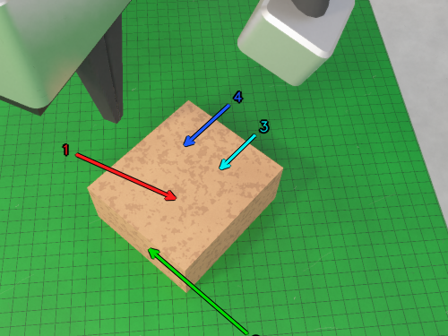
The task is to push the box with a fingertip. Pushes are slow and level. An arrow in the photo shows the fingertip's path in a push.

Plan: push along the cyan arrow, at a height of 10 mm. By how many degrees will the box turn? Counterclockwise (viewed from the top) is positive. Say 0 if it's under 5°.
0
